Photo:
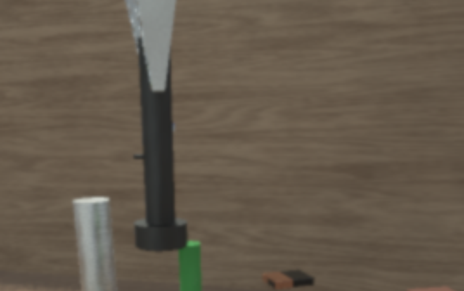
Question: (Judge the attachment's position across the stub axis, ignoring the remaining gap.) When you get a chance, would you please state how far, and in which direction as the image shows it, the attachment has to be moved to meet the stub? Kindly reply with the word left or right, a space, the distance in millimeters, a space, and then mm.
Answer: right 10.9 mm

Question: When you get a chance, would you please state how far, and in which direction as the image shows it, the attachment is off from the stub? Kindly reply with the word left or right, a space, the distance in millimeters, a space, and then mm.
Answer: left 10.9 mm
